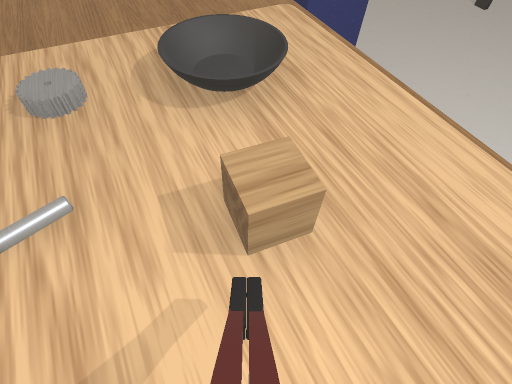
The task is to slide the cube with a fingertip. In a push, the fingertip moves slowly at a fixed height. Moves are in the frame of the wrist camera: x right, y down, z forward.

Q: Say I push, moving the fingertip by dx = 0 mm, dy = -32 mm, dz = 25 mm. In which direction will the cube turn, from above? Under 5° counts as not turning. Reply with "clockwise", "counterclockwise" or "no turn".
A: clockwise

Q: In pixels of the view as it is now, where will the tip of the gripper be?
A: [248, 213]

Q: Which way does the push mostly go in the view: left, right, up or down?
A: up
